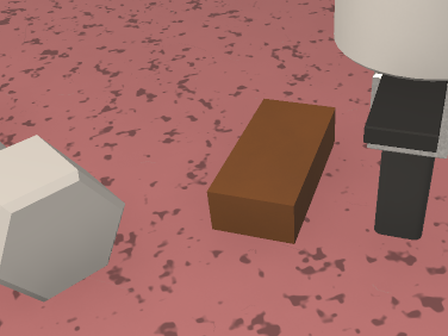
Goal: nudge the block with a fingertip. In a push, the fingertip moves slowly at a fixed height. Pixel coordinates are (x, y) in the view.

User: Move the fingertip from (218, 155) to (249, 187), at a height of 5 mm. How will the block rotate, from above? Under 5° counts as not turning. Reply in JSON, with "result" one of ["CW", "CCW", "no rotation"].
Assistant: {"result": "CCW"}
